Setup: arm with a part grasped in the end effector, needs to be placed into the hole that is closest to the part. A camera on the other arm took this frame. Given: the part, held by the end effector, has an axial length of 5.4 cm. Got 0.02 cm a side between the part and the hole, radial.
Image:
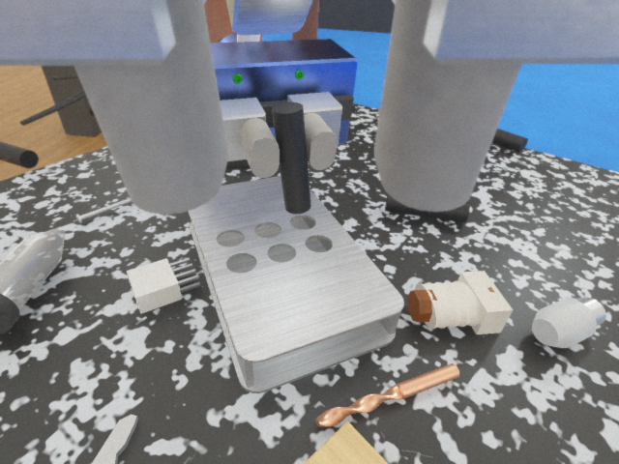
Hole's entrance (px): (303, 222)
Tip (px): (298, 206)
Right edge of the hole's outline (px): (316, 222)
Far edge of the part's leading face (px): (298, 199)
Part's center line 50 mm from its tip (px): (288, 117)
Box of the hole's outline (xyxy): [290, 214, 316, 229]
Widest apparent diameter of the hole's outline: 26 px
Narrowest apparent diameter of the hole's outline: 15 px
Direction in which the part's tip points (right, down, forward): [0.07, 0.78, 0.62]
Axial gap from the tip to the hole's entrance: 0.0109 m
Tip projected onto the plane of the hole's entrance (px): (297, 222)
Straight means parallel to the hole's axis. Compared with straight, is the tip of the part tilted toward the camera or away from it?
The tip is tilted 2° away from the camera.
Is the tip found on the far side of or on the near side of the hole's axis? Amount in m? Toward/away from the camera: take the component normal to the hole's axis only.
Near side, 0.0008 m
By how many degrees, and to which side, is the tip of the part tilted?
7° to the right
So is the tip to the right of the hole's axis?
No
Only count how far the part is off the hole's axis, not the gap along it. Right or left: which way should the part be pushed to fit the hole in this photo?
It should be pushed to the right.
